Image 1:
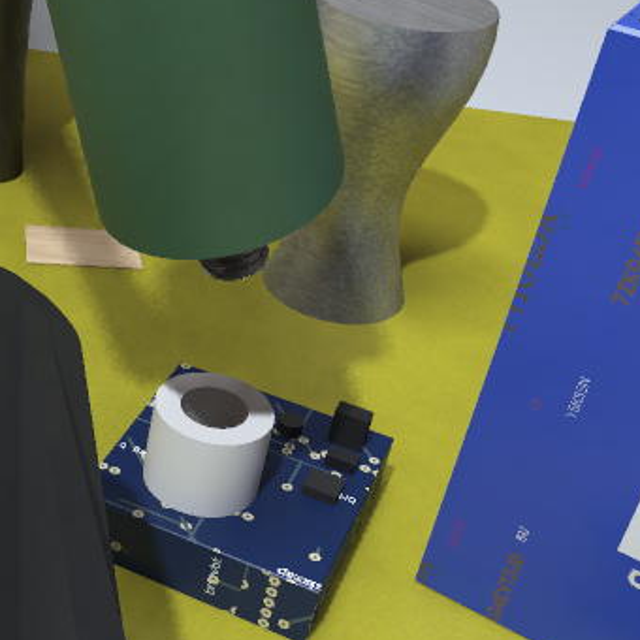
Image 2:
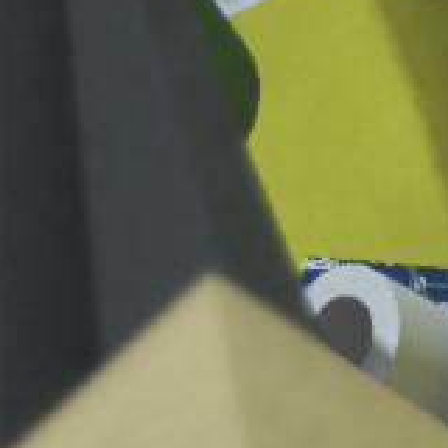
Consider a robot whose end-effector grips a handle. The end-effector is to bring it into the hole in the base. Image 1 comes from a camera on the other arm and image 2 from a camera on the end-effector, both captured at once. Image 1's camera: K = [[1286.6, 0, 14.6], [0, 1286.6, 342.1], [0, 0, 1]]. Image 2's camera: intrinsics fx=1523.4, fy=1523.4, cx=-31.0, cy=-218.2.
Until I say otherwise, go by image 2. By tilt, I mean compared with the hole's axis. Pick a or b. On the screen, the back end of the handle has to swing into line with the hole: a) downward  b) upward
a

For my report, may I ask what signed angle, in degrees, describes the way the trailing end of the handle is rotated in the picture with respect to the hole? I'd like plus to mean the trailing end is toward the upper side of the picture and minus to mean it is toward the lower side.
+18°

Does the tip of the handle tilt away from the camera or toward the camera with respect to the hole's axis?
Away

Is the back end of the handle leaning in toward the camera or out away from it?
toward

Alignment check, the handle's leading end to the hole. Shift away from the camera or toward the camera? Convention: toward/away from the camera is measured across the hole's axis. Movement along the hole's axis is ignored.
Toward

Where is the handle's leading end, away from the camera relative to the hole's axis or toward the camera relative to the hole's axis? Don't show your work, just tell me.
Away
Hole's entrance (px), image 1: (214, 407)
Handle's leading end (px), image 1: (234, 260)
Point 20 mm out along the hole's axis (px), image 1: (236, 302)
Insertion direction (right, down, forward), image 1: [-0.08, 0.82, 0.56]
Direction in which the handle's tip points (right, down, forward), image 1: [0.27, 0.74, 0.62]
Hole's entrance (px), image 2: (339, 337)
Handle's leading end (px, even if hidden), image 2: (180, 193)
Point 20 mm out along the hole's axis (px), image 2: (229, 280)
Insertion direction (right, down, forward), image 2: [0.77, 0.49, 0.40]
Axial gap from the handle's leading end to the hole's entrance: 31 mm
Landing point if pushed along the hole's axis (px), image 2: (349, 283)
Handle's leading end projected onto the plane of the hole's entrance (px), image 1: (200, 430)
